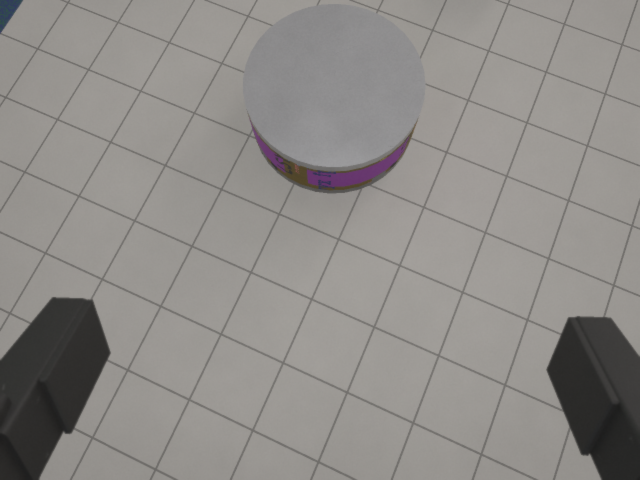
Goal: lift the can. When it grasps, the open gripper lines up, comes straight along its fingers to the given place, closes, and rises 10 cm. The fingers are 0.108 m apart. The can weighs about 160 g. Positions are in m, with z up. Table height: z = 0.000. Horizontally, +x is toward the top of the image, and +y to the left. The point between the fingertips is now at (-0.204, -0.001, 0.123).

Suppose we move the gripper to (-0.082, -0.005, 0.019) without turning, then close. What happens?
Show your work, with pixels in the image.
Open fingertips: (226, 96) and (444, 102)
Their height above the table: 0.019 m
Way in: clear.
The fingers overlap it by 0.036 m from their tips.
Width at the pads: 0.084 m
Once gripped, the pads press on it head-on.
Weight: about 160 g
Center of mass: (333, 101)
The pads can hold that.
Answer: It's held firmly, and lifts cleanly.
